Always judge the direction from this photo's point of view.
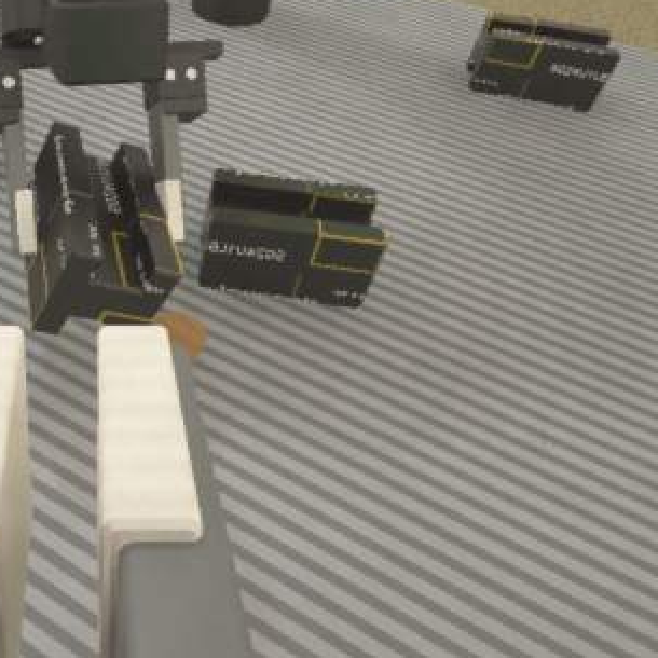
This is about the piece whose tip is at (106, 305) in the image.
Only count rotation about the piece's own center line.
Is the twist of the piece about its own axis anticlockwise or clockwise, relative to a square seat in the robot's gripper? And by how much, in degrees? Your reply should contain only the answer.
20 degrees clockwise

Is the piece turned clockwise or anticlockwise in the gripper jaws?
Clockwise
